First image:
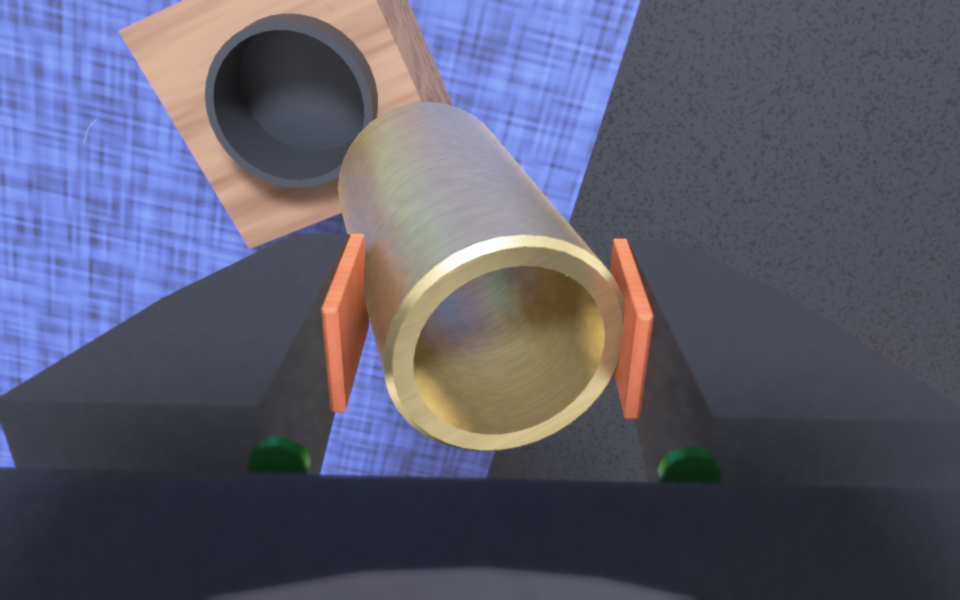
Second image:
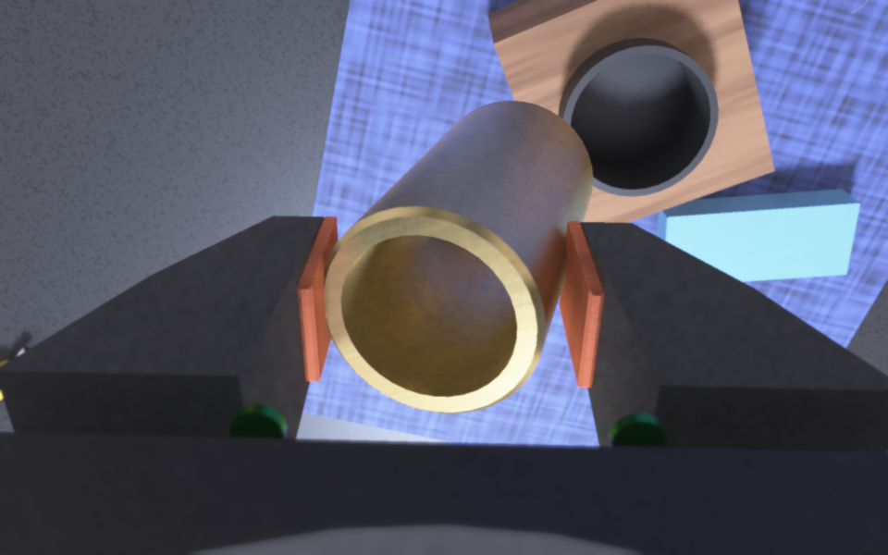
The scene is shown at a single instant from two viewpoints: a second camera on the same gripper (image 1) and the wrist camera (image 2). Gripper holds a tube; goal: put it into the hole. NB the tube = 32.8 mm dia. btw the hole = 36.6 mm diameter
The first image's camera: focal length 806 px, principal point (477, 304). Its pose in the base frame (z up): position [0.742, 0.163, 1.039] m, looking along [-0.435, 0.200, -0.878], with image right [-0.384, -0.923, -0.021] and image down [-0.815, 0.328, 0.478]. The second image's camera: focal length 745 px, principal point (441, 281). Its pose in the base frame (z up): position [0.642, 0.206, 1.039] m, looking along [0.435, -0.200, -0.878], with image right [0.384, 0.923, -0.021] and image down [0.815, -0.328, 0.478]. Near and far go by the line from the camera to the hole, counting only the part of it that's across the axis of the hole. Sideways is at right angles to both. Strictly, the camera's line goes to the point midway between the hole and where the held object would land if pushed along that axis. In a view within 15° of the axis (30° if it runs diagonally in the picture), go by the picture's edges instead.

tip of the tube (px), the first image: (424, 187)
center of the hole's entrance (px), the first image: (289, 108)
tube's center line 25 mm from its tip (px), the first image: (452, 242)
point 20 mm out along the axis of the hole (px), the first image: (268, 132)
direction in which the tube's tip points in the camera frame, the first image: [-0.24, -0.48, 0.84]
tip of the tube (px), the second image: (512, 179)
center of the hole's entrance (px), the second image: (639, 124)
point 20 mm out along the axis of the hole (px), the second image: (657, 149)
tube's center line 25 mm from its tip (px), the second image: (484, 225)
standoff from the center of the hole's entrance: 47.4 mm
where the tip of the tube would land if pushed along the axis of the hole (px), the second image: (501, 115)
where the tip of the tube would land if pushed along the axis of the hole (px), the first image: (439, 118)
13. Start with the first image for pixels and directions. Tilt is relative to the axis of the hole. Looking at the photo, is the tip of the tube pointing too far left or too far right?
It's pointing too far left.
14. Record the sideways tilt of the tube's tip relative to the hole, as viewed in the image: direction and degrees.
Left, 14°
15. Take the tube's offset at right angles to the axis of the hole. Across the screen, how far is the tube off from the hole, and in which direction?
32.7 mm to the right
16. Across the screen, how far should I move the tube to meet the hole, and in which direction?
32.7 mm to the left
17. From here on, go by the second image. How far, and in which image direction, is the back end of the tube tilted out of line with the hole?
13° to the left
